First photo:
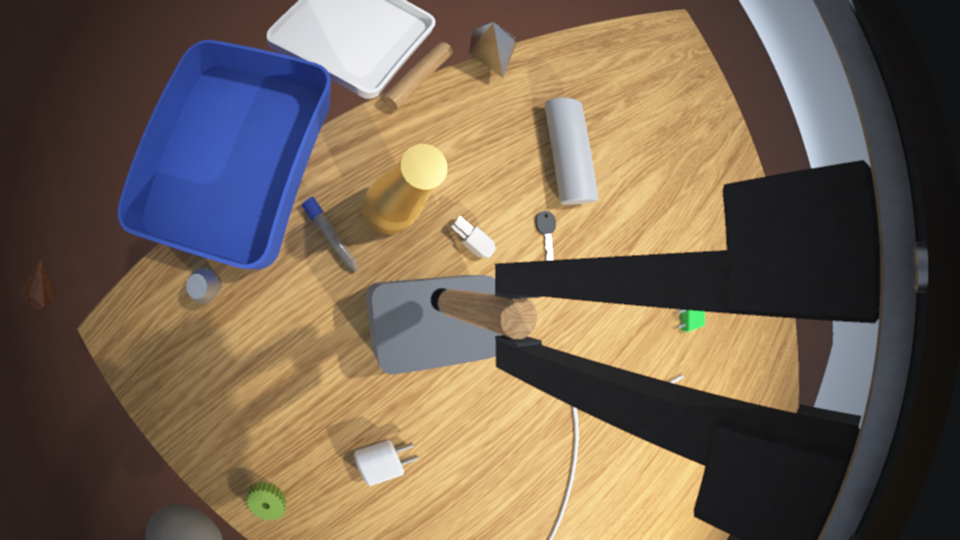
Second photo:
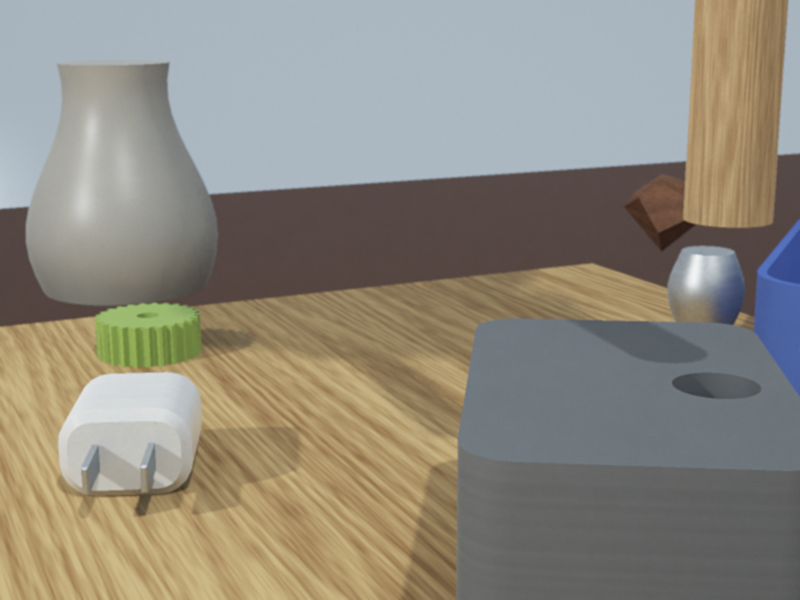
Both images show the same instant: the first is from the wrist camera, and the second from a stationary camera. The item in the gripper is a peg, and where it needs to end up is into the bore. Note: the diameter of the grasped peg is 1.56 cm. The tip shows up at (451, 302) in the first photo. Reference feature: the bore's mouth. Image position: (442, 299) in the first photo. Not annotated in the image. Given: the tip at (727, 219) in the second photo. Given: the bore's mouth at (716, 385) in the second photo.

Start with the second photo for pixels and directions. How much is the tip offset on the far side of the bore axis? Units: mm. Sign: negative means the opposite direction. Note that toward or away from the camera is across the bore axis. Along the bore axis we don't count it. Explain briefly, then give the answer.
The second photo: tip at (727, 219), bore at (716, 385)
The first photo: tip at (451, 302), bore at (442, 299)
Let g be the gap along the axis, d the offset away from the second photo's camera, and s the offset to the right in the second photo
s ≈ 0.3 mm
In the second photo it looks 29.7 mm out along the axis: 0.96 g + 0.29 d = 29.7
In the first photo it looks 5.5 mm out along the axis: 0.3 g - 0.94 d - 0.16 s = 5.5
Solving: g = 29.8 mm, d = 3.6 mm
=> 3.6
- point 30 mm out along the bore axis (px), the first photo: (457, 303)
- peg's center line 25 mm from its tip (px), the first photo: (466, 306)
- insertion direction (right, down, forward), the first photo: [-0.40, 0.01, 0.92]
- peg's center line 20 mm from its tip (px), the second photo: (734, 107)
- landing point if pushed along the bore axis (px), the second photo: (718, 379)
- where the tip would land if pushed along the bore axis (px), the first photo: (436, 299)
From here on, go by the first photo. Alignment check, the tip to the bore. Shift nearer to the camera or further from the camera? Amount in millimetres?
3.8 mm further
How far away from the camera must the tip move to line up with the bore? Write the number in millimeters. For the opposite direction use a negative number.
3.8
